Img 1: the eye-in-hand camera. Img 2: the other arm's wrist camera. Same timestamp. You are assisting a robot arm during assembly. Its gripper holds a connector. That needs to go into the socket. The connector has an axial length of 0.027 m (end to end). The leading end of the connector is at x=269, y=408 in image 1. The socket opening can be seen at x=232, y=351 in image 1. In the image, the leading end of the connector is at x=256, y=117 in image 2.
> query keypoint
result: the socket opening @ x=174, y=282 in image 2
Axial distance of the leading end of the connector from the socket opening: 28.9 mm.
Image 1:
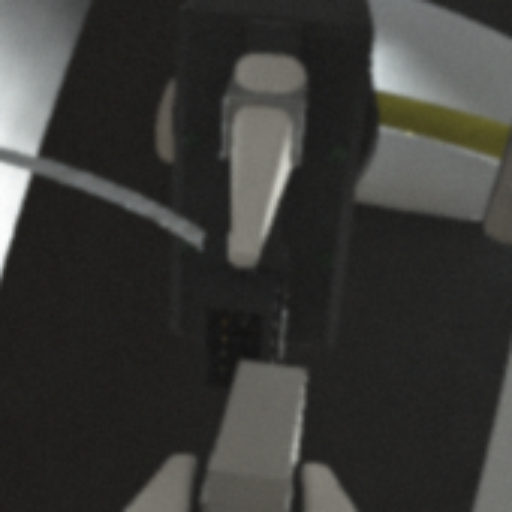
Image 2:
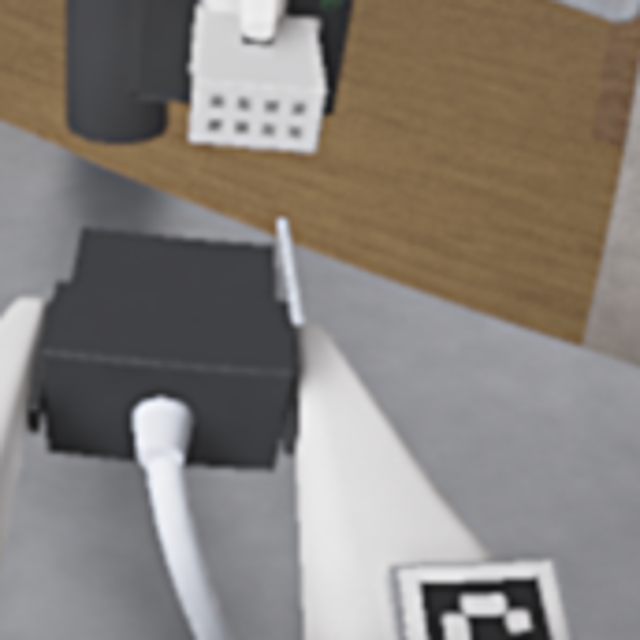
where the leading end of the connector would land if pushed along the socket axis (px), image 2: x=259, y=239
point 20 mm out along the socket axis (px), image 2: x=182, y=192
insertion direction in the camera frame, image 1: [0.00, -0.38, 0.92]
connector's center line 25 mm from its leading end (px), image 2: x=254, y=48
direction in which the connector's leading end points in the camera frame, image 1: [0.07, -0.37, 0.92]
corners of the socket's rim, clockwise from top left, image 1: x=206, y=308, x=263, y=314, x=257, y=391, x=204, y=385
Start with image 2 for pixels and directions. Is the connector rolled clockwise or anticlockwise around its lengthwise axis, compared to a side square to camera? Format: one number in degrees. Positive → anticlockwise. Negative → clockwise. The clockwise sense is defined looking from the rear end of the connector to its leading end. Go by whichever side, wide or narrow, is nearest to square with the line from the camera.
8
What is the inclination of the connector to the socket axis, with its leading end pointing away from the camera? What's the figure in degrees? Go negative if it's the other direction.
-4
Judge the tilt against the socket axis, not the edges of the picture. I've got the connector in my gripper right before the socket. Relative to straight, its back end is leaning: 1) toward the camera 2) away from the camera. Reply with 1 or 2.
2
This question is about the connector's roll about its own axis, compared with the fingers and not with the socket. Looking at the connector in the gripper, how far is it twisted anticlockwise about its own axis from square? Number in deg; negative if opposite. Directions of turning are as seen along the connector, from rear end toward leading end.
0
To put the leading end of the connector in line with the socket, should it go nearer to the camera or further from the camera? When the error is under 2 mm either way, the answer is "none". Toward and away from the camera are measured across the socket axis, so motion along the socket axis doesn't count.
further
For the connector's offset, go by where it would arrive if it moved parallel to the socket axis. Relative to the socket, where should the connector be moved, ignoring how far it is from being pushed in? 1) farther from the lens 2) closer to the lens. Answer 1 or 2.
1
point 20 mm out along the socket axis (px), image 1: x=222, y=414
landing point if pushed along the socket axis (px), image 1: x=278, y=314
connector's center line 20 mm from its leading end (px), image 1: x=252, y=491
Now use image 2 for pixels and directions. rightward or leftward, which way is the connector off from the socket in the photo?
rightward
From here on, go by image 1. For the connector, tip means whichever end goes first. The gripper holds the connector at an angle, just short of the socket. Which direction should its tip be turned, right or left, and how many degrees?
Left, 4 degrees
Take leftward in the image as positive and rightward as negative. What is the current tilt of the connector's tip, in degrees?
-4°
